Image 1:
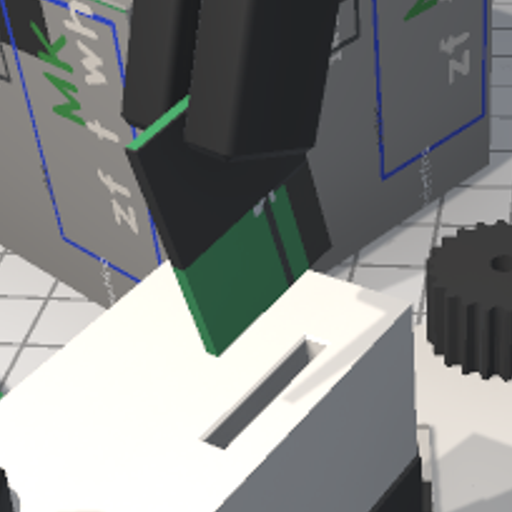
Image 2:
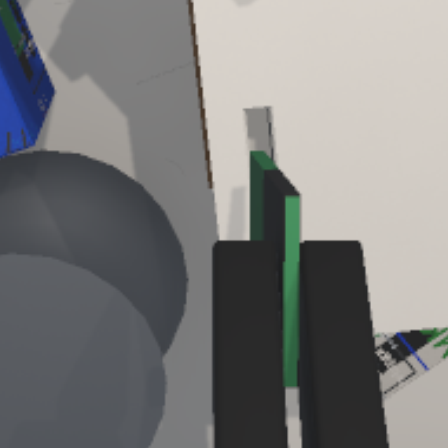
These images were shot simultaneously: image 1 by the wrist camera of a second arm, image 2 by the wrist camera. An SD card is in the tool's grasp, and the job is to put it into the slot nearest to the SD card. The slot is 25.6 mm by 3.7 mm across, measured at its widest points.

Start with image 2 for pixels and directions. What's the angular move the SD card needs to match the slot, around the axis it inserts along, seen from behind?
6 degrees counterclockwise

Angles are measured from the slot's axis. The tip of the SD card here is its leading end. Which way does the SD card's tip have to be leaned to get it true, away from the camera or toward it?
Toward

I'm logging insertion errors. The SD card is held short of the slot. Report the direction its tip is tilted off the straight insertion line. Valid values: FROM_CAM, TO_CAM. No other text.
FROM_CAM

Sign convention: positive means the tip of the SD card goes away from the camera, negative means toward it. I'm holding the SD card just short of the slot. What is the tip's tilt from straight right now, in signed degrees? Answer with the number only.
7

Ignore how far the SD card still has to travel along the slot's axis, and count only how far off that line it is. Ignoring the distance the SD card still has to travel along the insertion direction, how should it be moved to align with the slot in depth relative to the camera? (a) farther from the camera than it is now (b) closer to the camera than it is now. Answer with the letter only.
b

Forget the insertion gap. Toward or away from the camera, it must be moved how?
Toward the camera

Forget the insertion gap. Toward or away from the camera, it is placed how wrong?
Too far away from the camera

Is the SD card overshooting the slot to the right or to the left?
left

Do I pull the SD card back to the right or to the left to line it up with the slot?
right

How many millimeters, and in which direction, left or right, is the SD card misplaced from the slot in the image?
2.2 mm, left

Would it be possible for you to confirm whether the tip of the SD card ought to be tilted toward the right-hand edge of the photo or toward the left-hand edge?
It ought to be tilted toward the right-hand edge.

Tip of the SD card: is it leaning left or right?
Left.
